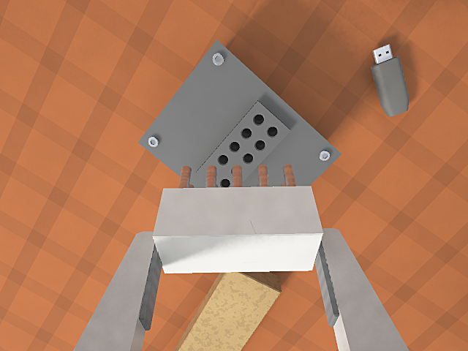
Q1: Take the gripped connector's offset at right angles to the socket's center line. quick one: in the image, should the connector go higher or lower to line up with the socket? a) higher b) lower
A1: b
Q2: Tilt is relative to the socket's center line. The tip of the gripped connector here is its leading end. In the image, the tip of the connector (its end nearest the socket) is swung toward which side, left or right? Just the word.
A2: left
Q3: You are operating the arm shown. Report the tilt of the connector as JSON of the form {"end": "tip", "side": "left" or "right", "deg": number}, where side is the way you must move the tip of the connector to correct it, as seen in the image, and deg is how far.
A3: {"end": "tip", "side": "right", "deg": 4}
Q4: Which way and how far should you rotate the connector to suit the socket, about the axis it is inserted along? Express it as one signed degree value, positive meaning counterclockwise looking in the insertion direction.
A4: +49°
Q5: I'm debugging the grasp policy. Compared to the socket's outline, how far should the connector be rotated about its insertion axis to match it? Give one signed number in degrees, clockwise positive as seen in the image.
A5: -49°
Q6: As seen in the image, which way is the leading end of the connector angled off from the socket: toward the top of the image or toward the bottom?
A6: top
